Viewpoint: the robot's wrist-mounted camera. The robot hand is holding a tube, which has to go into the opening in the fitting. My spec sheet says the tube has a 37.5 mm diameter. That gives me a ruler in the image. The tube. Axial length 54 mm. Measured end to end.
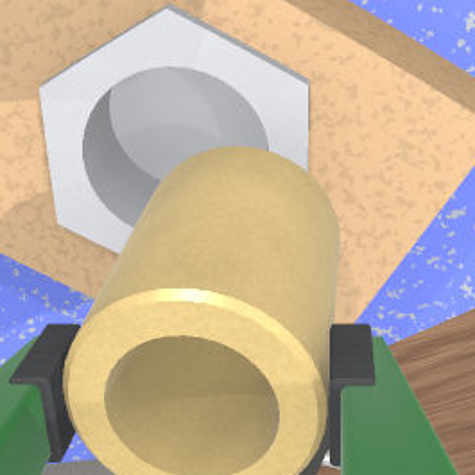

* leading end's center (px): (241, 239)
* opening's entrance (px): (174, 156)
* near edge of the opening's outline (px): (197, 70)
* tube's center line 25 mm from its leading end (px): (221, 305)
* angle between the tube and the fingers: 7°
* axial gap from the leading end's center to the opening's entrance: 13.6 mm
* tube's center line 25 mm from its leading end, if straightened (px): (227, 313)
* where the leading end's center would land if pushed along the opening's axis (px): (247, 206)
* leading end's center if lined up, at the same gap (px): (162, 187)
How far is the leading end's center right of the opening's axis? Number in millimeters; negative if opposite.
16.7
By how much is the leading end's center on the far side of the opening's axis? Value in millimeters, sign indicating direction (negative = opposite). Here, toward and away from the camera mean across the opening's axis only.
6.3
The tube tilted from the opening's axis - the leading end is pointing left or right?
right
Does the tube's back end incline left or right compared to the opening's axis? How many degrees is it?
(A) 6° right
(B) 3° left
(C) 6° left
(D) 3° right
B
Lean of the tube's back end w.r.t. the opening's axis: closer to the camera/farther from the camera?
closer
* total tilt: 4°
